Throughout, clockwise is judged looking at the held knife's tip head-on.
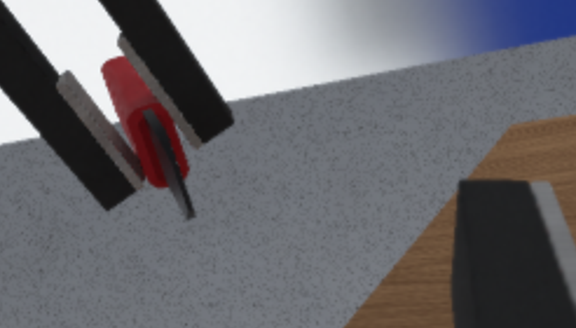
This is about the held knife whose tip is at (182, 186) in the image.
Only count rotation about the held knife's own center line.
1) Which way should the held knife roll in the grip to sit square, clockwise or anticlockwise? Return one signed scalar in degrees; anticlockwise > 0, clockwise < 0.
18
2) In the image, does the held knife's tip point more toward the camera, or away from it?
Toward
